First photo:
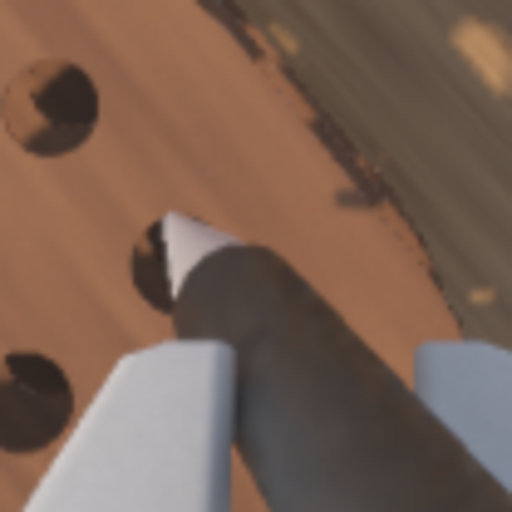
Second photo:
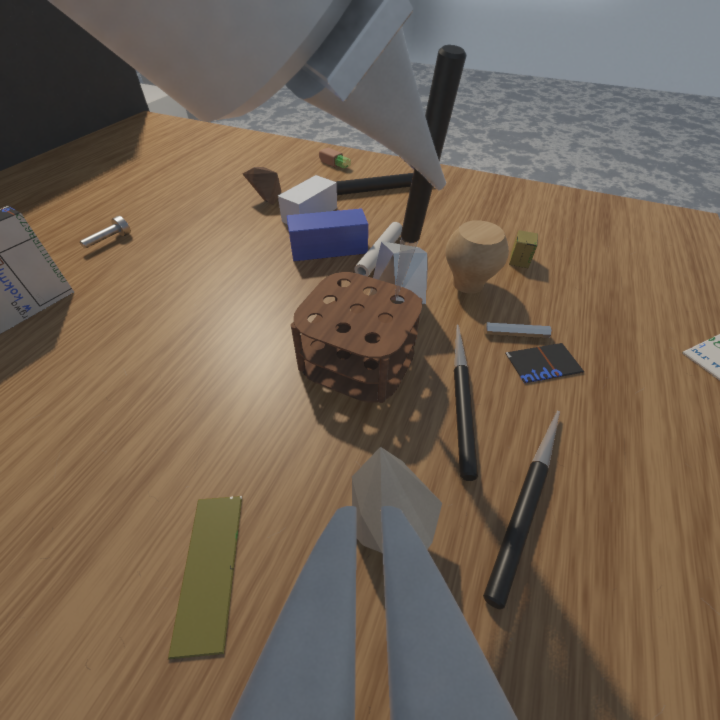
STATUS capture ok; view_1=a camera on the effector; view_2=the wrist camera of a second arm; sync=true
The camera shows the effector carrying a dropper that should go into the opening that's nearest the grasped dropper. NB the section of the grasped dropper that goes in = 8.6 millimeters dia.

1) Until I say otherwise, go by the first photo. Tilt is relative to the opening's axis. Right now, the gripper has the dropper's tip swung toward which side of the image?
Left

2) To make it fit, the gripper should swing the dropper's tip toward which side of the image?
Right

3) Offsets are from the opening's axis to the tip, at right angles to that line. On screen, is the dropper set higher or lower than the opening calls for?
higher
